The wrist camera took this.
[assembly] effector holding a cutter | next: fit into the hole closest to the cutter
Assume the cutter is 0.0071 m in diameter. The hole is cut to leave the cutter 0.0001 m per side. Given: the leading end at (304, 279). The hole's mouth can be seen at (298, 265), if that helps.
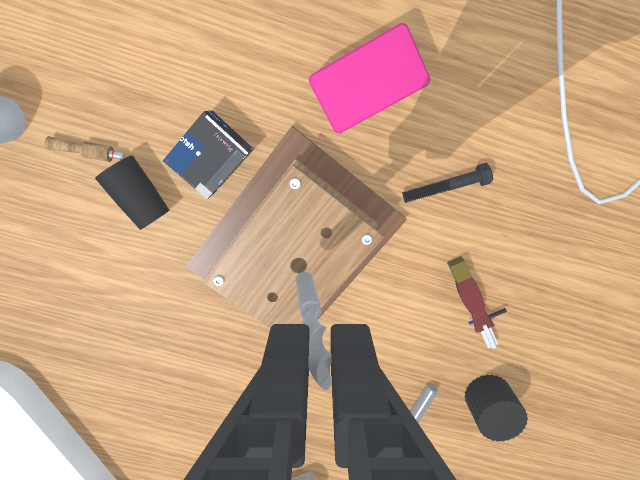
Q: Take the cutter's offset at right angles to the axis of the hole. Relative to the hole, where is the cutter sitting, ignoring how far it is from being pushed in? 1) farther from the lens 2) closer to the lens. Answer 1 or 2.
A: 2
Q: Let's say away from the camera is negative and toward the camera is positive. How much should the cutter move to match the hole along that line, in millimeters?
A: -3 mm
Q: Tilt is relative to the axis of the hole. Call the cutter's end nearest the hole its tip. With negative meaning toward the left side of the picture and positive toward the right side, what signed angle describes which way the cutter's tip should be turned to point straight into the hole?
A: +5°
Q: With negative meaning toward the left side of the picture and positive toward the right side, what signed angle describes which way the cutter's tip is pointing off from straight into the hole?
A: -5°
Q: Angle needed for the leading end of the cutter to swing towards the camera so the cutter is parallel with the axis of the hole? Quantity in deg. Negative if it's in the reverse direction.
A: 6
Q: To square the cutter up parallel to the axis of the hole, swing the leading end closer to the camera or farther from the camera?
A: Closer
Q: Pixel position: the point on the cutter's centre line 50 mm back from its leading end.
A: (314, 331)
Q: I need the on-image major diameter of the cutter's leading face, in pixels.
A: 14 px
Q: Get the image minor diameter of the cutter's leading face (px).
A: 13 px
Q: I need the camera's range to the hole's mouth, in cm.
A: 20.1 cm
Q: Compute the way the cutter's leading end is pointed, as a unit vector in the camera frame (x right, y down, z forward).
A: [-0.10, -0.22, 0.97]
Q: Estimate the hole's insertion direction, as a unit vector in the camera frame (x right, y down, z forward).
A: [0.00, -0.31, 0.95]
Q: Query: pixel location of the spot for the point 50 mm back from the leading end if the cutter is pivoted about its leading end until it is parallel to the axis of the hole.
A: (298, 345)
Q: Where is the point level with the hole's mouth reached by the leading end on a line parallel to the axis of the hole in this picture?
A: (306, 260)
